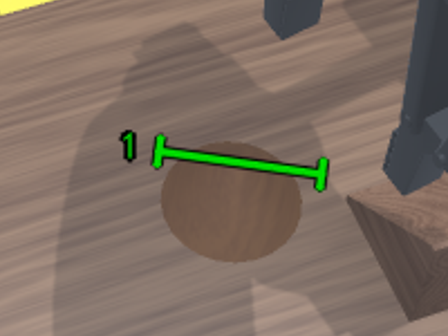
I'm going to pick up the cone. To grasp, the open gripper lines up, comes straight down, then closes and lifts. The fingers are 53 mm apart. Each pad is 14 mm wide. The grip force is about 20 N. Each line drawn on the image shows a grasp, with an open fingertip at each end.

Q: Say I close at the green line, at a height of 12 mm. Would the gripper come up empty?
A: Yes.
